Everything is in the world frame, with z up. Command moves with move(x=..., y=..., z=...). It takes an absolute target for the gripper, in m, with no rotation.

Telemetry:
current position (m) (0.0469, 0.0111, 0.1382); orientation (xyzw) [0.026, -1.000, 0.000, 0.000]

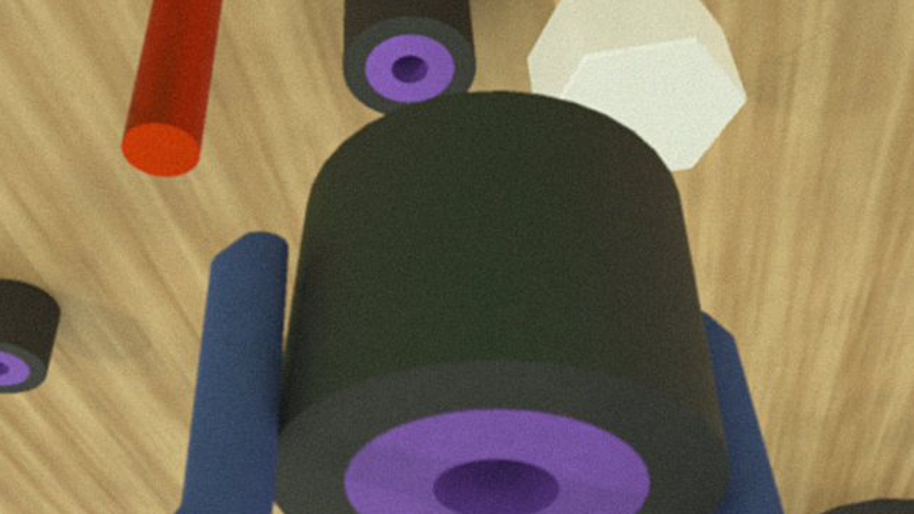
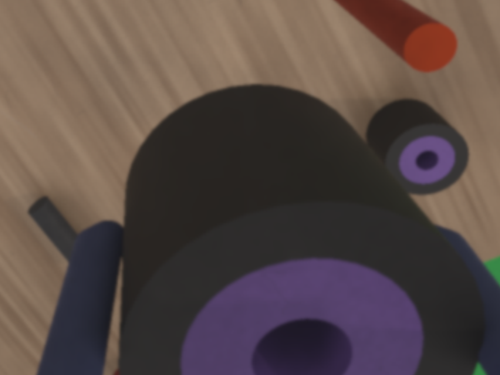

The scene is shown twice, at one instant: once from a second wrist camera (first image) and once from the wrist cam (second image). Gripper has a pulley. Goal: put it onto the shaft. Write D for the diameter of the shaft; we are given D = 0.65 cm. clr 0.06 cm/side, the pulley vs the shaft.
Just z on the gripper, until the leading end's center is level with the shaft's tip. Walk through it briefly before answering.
Now at (0.0469, 0.0111, 0.1382)
Move by (0.0000, 0.0000, -0.0128)
x: 0.0469 + 0.0000 = 0.0469
y: 0.0111 + 0.0000 = 0.0111
z: 0.1382 - 0.0128 = 0.1254
Answer: move(x=0.0469, y=0.0111, z=0.1254)
